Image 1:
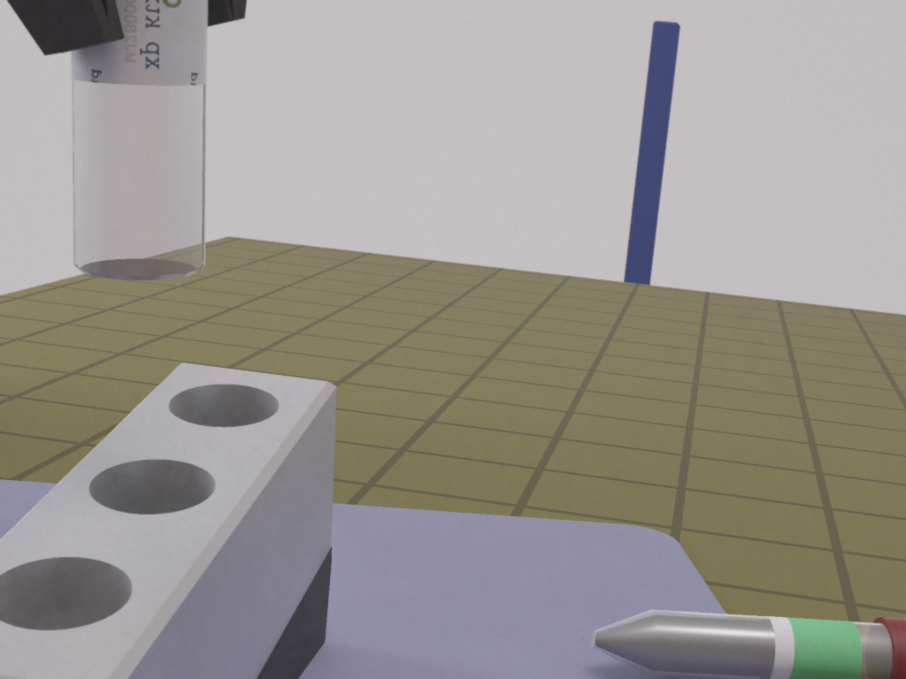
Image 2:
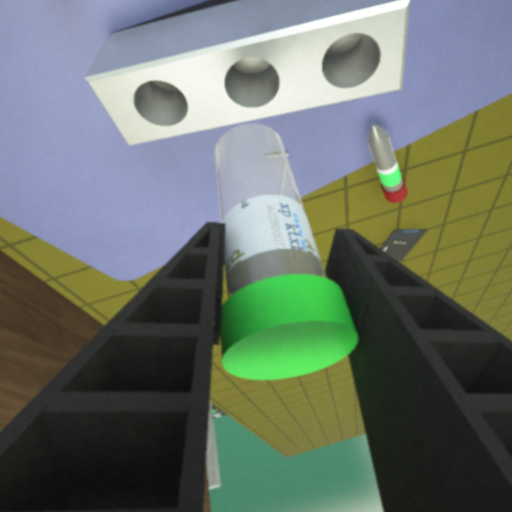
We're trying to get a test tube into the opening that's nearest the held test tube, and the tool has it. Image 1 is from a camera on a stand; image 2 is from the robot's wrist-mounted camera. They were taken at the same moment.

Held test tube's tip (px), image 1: (139, 269)
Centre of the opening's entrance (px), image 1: (152, 485)
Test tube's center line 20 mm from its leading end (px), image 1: (139, 157)
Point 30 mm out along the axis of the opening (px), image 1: (150, 338)
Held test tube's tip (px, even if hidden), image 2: (248, 151)
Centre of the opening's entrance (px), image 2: (252, 84)
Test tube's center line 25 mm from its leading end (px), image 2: (259, 203)
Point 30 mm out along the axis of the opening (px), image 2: (253, 128)
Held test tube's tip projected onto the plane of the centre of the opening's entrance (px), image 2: (247, 82)
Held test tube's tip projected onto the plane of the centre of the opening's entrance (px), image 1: (143, 488)
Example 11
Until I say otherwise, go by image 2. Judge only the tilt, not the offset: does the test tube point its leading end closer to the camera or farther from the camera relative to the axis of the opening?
Farther
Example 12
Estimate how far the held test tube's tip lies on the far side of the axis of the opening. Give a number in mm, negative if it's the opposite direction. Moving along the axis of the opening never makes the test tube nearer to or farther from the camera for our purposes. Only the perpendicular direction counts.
-0.9
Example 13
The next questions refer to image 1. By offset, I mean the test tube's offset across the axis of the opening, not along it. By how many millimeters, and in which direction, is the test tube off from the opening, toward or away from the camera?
1.0 mm toward the camera
